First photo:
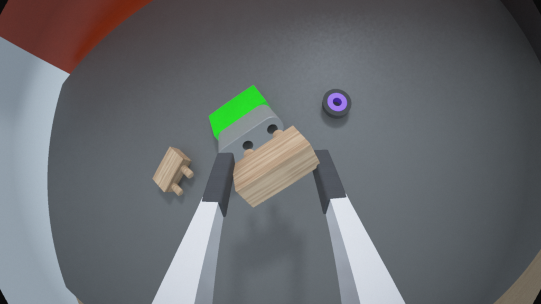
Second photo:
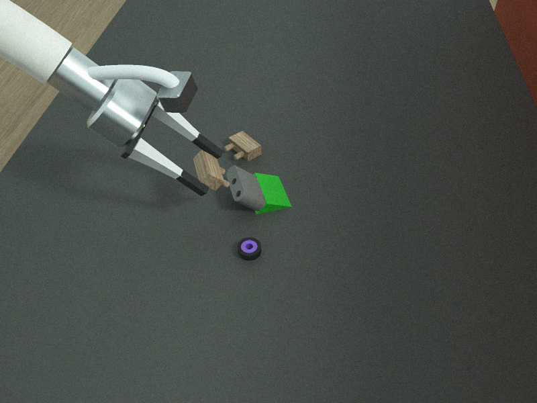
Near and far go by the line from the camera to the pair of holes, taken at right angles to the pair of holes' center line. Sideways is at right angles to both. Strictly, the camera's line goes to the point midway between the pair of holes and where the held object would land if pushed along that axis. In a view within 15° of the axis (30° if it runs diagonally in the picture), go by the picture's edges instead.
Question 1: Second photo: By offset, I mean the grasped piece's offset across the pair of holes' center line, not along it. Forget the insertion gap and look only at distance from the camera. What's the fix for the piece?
Move it away from the camera.
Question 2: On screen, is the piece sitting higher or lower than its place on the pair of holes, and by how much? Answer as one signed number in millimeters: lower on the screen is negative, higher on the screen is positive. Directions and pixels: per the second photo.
+4.3 mm
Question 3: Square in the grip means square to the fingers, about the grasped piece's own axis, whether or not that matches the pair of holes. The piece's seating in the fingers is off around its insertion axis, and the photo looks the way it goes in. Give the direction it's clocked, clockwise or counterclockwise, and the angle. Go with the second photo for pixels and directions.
counterclockwise, 29°
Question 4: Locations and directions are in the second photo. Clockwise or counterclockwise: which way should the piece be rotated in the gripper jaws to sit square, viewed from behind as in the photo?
Clockwise
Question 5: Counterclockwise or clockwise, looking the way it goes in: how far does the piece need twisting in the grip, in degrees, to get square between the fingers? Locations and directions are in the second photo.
clockwise, 29 degrees
